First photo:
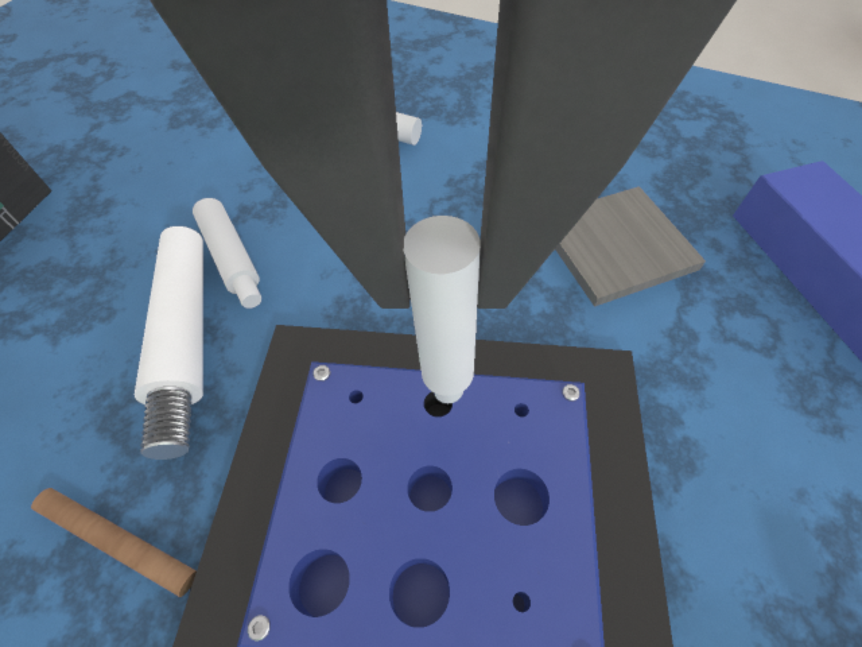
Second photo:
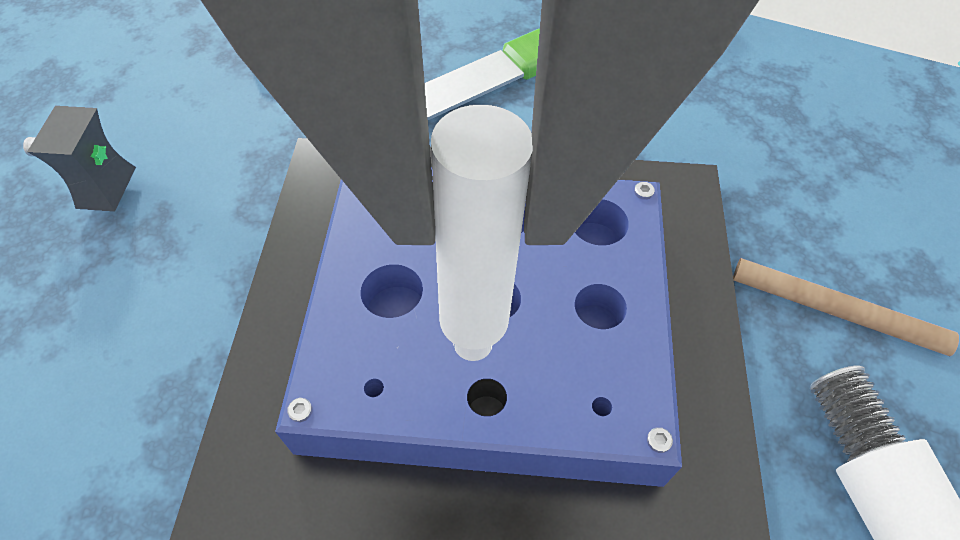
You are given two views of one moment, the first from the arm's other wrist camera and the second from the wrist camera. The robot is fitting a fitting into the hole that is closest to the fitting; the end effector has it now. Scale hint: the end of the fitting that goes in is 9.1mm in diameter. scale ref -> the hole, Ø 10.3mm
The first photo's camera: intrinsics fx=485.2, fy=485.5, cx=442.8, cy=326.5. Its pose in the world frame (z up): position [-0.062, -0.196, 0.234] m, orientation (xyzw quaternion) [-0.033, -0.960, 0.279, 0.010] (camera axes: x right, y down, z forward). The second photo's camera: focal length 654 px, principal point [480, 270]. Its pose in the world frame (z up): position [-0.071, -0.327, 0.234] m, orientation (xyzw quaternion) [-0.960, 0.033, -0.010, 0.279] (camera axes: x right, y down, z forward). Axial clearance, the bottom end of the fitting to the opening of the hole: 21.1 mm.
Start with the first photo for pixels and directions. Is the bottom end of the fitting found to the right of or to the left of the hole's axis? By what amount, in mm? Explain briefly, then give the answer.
Tip at [448, 390], hole at [438, 403]
Gap along the axis ≈ 21.1 mm
Pushed straight in, it lands at [447, 416]
Its miss has a component of 9.7 px to the right
Scale that way ≈ 2.86 px/mm
Offset = 9.7 / 2.86 = 3.4 mm
=> 3.4 mm right
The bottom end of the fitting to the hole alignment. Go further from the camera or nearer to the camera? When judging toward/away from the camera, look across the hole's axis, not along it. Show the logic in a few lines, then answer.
The first photo: tip at [448, 390], hole at [438, 403]
The second photo: tip at [473, 343], hole at [486, 397]
Let g be the gap along the axis, d the offset away from the first photo's camera, and s the offset to the right in the first photo
s ≈ 3.4 mm
In the first photo it looks 3.9 mm out along the axis: 0.4 g + 0.92 d - 0.02 s = 3.9
In the second photo it looks 12.1 mm out along the axis: 0.37 g - 0.93 d - 0.03 s = 12.1
Solving: g = 20.9 mm, d = -4.8 mm
=> Further
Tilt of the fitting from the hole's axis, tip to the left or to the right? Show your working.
Tip at [448, 390]
50 mm back along its center line: [444, 295]
If it were straight, that would be at [450, 294]
The difference has a component of 6.6 px to the left
At about 4.49 px/mm, that's 6.6 / 4.49 = 1.5 mm
Its upper end leans asin(1.5 / 50) = 2° that way, so its tip points to the right
=> Right
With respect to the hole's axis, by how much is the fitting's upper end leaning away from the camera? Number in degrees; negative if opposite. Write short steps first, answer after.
If it were straight, the fitting would be seen about 25° from end-on
It's seen about 25° from end-on
Its upper end leans 25 - 25 = 0°
=> 0
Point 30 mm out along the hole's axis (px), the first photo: [437, 363]
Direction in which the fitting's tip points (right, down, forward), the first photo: [0.03, 0.53, 0.85]
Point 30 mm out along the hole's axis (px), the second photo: [488, 345]
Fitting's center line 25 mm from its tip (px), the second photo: [475, 288]
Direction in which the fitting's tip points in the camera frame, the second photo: [-0.03, 0.54, 0.84]
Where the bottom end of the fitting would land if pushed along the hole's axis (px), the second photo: [473, 379]
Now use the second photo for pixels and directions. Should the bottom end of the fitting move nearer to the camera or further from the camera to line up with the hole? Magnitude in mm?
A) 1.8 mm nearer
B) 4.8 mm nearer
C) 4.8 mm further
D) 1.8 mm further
B
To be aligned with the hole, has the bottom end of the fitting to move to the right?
Yes
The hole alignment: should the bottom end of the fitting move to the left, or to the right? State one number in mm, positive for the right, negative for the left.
3.4
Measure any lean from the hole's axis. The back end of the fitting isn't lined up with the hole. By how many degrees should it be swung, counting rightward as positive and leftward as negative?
-2°
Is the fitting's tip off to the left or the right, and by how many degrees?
The left, 2°
